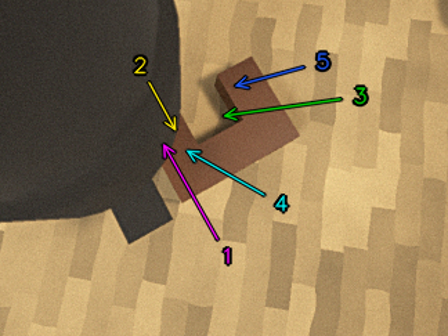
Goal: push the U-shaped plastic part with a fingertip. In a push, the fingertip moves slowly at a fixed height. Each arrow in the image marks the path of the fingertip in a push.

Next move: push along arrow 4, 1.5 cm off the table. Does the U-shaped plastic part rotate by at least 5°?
Yes.
